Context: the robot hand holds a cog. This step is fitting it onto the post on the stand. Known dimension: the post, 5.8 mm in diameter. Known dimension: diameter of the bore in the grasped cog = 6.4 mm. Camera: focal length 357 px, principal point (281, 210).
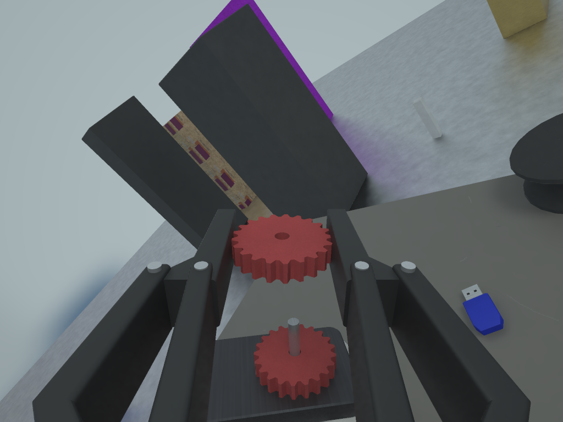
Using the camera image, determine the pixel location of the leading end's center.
(282, 253)
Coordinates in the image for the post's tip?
(293, 321)
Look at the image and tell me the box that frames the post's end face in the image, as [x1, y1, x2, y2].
[287, 317, 299, 325]
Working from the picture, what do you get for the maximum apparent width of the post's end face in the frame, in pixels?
11 px
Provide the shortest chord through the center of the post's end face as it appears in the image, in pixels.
8 px
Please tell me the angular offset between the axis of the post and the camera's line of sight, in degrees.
50°
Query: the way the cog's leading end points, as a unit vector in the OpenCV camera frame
[0.00, 0.91, 0.42]
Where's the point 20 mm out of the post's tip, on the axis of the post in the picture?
(291, 288)
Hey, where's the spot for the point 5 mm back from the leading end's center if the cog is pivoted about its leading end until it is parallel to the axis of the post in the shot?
(281, 243)
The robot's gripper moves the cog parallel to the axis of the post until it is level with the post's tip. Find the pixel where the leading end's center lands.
(286, 332)
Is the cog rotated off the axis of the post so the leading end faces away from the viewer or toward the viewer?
away
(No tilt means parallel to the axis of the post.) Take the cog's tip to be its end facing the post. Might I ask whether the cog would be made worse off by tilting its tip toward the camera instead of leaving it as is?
No
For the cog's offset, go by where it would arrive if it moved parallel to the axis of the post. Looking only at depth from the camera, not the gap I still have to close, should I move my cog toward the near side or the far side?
Toward the far side.
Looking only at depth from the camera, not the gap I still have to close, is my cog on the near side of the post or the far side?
It's on the near side.
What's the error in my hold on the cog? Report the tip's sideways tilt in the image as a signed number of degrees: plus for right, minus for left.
-3°
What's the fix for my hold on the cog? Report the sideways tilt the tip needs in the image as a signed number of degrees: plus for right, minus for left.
3°
